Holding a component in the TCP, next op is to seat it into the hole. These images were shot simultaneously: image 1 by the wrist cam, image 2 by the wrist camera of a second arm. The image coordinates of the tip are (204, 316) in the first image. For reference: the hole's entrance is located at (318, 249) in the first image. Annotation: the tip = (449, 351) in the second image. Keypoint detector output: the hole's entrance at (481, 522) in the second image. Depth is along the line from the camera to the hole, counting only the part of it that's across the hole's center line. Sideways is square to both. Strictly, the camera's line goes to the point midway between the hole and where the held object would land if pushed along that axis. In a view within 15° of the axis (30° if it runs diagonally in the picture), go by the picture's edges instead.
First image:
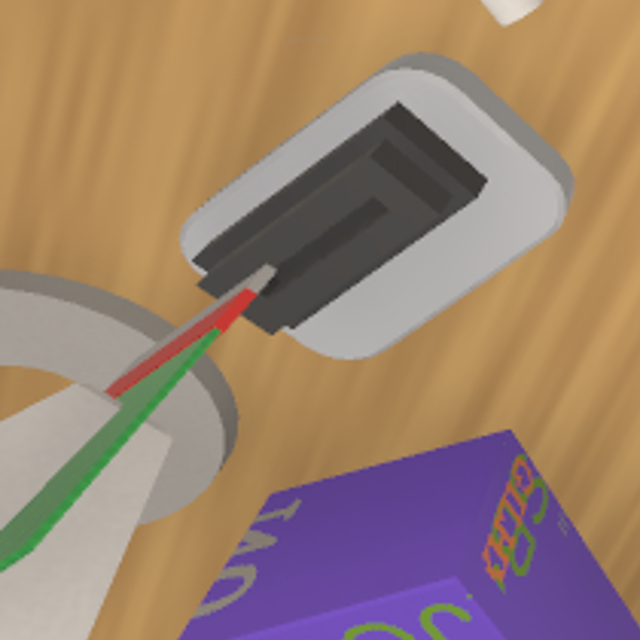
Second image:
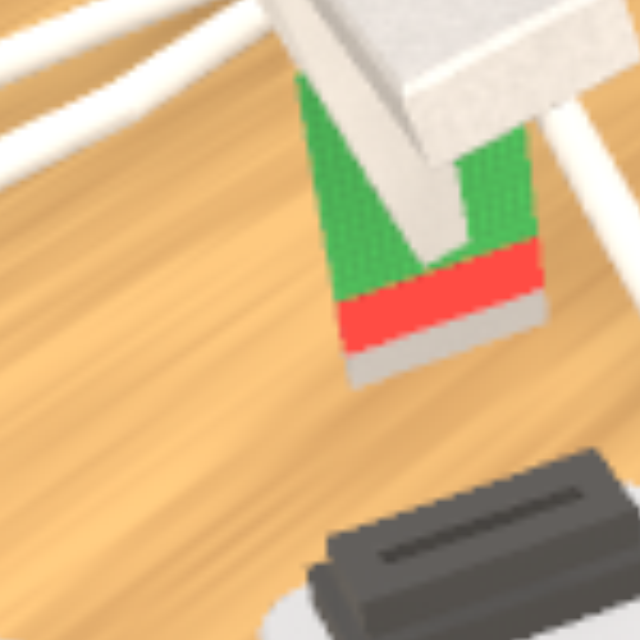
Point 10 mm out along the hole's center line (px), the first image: (279, 296)
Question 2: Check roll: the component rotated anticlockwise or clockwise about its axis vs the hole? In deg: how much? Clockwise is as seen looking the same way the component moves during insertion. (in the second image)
0 degrees
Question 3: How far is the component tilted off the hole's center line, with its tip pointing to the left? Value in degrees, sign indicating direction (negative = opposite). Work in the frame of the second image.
-2
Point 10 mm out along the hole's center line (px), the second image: (473, 445)
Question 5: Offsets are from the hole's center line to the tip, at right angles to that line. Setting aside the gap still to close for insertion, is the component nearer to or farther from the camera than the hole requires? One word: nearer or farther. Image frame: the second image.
farther
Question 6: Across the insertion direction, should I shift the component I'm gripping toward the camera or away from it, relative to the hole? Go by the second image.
I should shift it toward the camera.
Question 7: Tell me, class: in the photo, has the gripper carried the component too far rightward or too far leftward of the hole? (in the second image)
It has carried it too far leftward.
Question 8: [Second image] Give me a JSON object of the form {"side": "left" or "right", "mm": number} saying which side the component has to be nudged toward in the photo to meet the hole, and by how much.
{"side": "right", "mm": 1}
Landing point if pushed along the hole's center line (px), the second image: (465, 496)
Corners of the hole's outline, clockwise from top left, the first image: (249, 288), (373, 198), (388, 210), (265, 299)
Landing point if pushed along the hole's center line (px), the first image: (287, 226)
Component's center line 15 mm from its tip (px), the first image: (110, 420)
